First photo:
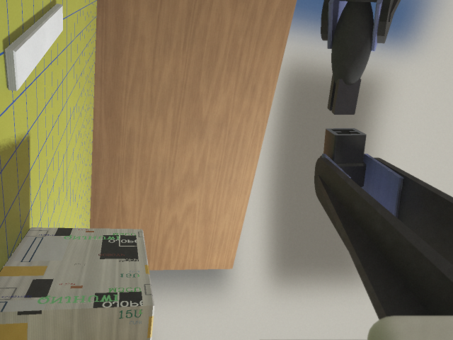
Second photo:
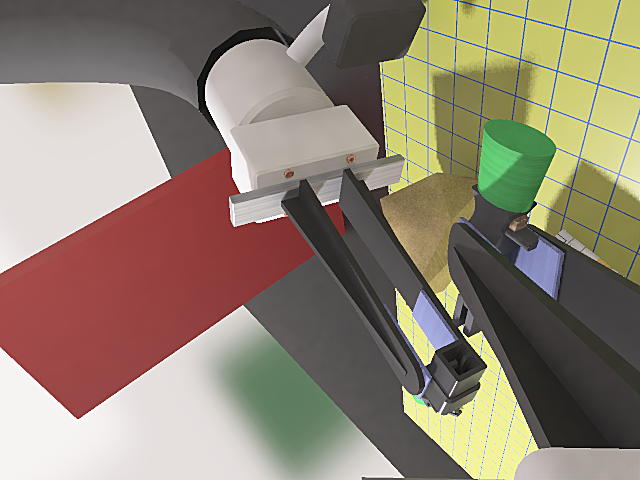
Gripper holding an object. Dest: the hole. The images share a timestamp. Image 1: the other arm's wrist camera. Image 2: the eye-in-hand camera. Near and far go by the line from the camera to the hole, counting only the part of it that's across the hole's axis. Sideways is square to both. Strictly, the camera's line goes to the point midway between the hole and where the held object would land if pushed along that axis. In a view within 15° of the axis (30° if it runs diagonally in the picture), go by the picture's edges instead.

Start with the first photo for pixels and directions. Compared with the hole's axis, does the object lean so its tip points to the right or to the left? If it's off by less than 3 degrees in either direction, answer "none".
left
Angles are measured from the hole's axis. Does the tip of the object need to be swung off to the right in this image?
Yes.
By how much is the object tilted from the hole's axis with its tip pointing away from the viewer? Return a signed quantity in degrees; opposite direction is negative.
+7
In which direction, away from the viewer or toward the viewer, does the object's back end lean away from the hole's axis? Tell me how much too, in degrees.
toward, 7 degrees
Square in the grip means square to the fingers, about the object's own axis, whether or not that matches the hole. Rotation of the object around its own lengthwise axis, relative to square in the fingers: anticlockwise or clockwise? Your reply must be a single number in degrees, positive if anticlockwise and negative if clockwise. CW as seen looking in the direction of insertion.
+30
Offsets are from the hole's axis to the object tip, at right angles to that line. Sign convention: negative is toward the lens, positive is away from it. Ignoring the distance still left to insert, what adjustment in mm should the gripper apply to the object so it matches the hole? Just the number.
7.5
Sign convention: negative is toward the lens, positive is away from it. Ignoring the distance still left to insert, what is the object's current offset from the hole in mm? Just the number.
-7.5
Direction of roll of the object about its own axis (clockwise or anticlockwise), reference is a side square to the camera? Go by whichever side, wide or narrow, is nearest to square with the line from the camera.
anticlockwise
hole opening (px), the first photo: (345, 131)
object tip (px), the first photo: (340, 111)
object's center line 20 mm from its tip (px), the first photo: (348, 62)
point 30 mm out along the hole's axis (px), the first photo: (353, 60)
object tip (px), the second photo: (469, 325)
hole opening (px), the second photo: (461, 358)
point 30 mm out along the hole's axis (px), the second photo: (485, 309)
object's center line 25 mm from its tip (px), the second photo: (482, 274)
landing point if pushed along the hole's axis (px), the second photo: (462, 340)
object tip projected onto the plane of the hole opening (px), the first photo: (338, 134)
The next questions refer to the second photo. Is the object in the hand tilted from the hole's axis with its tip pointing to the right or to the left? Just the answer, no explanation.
right
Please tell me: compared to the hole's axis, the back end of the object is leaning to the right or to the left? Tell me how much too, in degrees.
left, 7 degrees
